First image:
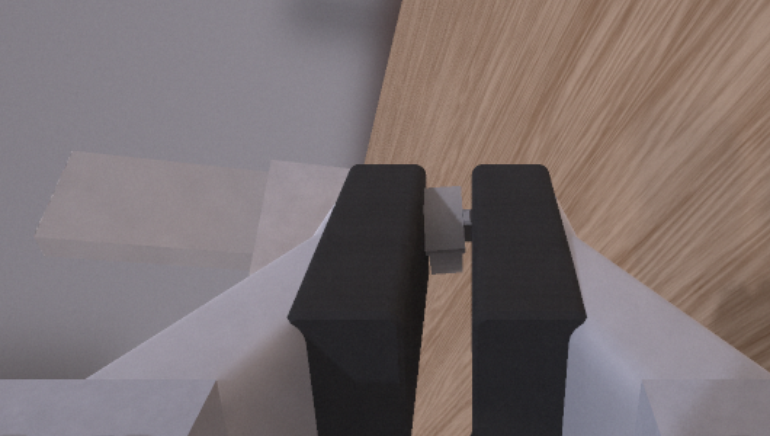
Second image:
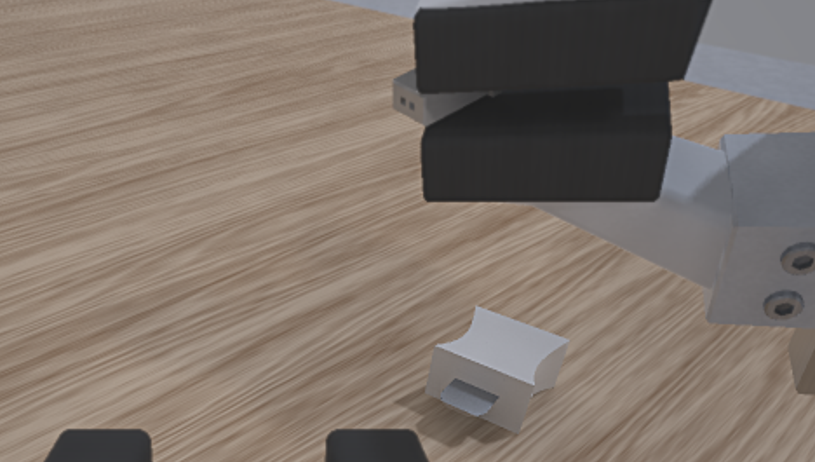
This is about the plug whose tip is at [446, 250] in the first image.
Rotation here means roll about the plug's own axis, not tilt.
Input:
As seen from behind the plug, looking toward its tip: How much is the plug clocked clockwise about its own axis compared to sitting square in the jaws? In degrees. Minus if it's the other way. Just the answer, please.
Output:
-4
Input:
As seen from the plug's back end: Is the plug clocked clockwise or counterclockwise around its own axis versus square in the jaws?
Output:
Counterclockwise
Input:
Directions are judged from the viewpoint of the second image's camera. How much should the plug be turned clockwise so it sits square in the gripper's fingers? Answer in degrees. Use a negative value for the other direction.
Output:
-4
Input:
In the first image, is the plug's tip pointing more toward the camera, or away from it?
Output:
Away
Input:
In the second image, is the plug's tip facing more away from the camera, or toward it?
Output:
Toward
